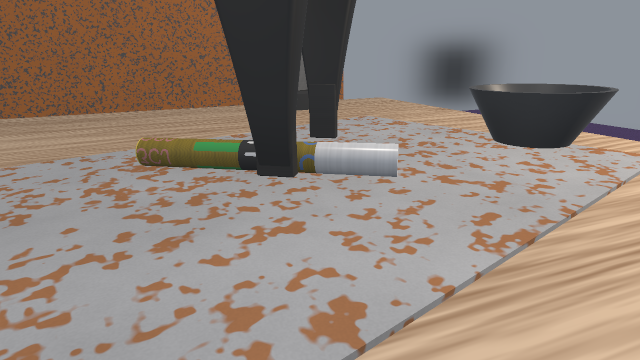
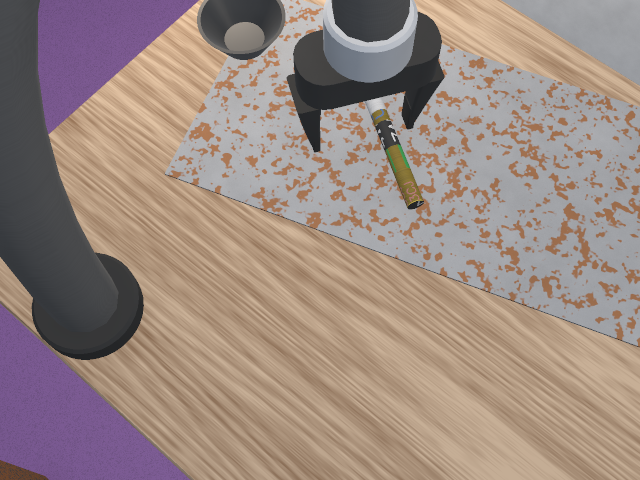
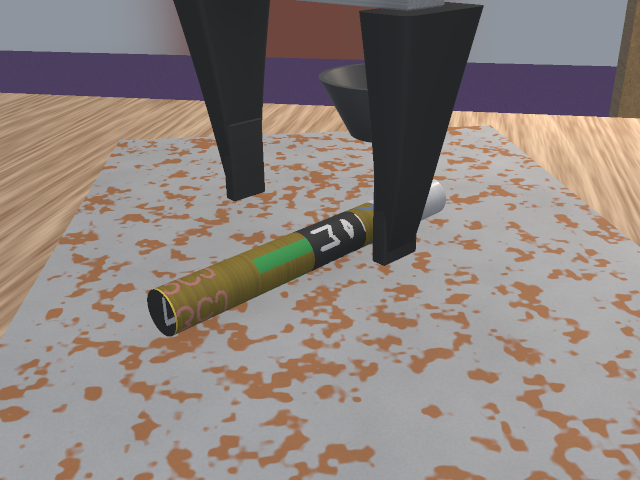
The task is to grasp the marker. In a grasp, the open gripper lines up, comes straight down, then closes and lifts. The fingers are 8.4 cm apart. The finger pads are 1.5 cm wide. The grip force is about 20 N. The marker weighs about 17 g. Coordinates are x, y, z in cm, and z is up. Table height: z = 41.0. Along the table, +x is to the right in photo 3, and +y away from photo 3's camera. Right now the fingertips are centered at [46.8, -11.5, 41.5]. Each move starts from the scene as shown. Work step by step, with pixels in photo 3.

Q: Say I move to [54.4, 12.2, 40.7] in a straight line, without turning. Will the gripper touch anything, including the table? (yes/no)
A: Path of the gripper's tip: [312, 222] to [418, 105]
Height above the table: 0.5 cm to -0.3 cm
After 2.7 cm, a finger hits the marker at [389, 225].
Answer: yes

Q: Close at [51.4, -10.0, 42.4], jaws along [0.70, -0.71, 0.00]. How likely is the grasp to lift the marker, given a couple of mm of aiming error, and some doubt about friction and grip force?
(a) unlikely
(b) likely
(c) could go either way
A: Open fingertips: [348, 167] and [504, 214]
Their height above the table: 1.4 cm
Way in: clear.
The fingers overlap it by 0.2 cm from their tips.
They meet a corner or a slope.
That's too steep for friction to hold.
Answer: a
